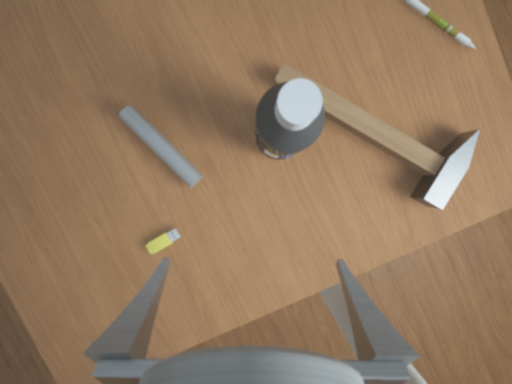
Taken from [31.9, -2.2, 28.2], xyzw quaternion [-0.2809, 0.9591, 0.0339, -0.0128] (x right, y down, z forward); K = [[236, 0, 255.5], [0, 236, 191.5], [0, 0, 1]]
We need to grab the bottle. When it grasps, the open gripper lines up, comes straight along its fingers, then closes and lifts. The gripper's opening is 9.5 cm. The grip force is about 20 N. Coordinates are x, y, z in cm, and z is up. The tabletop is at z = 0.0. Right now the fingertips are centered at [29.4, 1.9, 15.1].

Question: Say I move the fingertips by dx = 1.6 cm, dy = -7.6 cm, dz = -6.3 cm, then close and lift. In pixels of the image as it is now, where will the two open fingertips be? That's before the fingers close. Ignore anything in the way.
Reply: [229, 145] and [345, 146]

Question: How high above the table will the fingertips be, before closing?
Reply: 8.7 cm

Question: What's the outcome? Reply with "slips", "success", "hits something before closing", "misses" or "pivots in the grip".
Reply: slips

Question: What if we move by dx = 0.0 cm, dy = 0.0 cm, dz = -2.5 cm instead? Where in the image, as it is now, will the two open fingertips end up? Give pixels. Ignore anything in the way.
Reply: [183, 246] and [323, 247]
